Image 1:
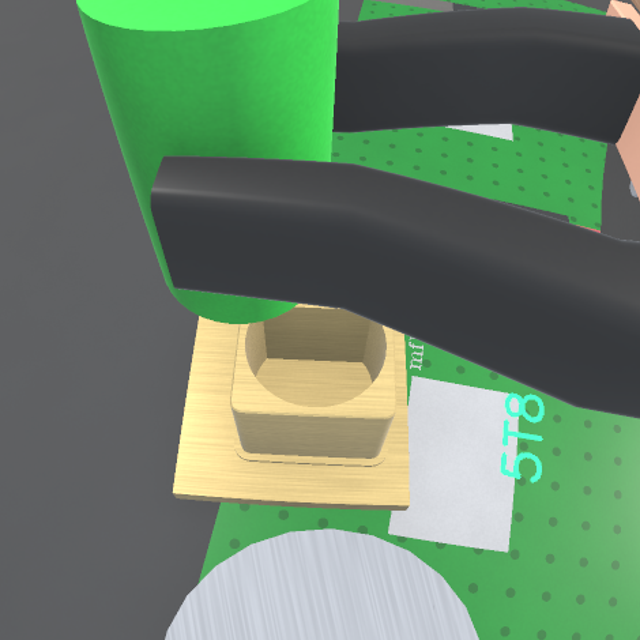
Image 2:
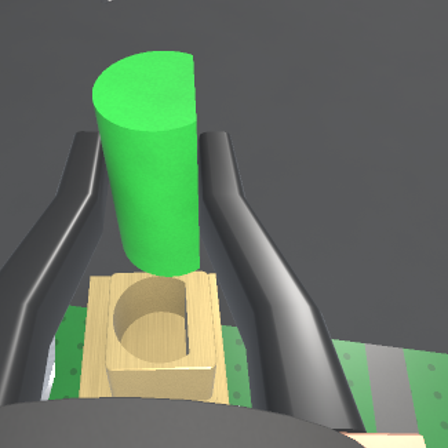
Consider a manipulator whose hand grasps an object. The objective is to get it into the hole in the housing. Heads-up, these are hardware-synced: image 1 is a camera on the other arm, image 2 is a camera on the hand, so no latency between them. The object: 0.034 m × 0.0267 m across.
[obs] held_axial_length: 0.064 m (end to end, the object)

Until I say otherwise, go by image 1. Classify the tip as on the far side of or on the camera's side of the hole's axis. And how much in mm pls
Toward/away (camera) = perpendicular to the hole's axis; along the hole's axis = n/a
far side, 6.0 mm

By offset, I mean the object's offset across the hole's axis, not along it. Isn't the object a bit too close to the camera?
No

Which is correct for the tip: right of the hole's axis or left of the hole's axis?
left

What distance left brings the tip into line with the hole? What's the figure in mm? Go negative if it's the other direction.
-15.5

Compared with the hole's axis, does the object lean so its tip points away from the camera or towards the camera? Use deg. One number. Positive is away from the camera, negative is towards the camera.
3

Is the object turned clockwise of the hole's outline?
Yes.

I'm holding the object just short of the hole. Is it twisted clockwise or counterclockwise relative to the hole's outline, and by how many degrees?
Clockwise, 2 degrees.
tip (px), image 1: [242, 252]
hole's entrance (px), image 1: [315, 342]
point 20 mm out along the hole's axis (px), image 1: [318, 294]
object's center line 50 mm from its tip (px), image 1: [215, 47]
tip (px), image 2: [170, 234]
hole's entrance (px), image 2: [160, 316]
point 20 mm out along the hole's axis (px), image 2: [158, 287]
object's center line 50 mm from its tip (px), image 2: [160, 126]
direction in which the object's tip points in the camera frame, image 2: [0.07, 0.70, 0.71]
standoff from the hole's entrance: 28.1 mm
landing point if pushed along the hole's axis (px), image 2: [170, 278]
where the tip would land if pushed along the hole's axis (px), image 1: [251, 324]

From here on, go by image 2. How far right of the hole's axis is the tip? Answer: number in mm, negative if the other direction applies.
4.4
